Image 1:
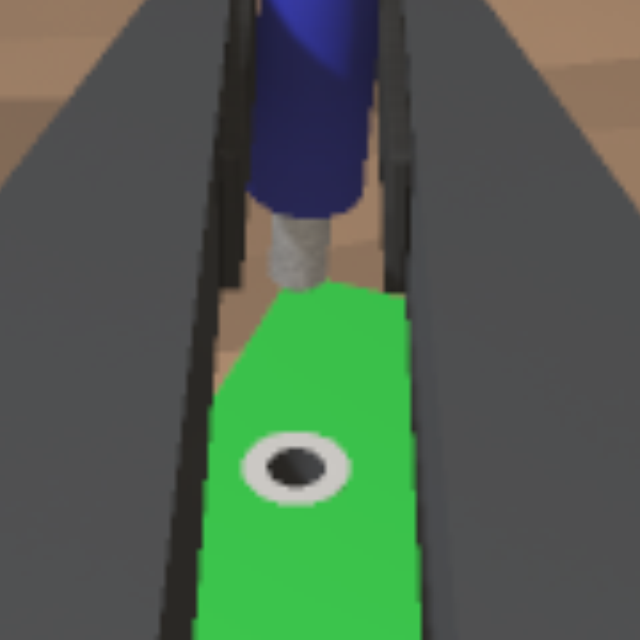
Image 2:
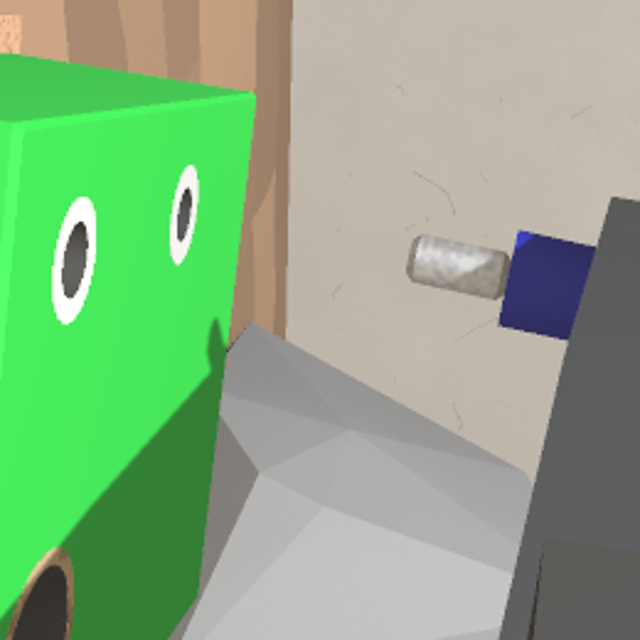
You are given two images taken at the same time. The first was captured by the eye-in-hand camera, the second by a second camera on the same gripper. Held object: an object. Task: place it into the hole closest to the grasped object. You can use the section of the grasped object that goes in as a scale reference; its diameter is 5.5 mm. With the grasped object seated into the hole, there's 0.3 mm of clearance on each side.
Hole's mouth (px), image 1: [296, 467]
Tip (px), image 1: [297, 279]
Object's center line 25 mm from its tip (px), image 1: [316, 55]
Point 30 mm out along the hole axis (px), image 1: [298, 226]
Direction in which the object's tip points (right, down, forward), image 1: [-0.07, 0.86, 0.51]
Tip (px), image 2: [409, 256]
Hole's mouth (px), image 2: [184, 214]
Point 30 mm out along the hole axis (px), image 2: [456, 256]
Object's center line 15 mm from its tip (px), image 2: [543, 285]
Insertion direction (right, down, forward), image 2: [-0.99, -0.15, -0.08]
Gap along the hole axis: 25.0 mm
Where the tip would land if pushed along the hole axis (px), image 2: [179, 220]
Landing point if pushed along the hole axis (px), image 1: [295, 478]
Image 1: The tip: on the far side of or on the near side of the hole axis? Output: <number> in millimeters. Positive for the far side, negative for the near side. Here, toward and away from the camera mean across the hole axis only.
-1.6
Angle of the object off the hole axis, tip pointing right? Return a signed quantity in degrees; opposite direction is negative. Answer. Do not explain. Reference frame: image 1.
-3
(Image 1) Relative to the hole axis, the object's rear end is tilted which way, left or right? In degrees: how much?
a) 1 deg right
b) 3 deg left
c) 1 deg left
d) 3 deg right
d
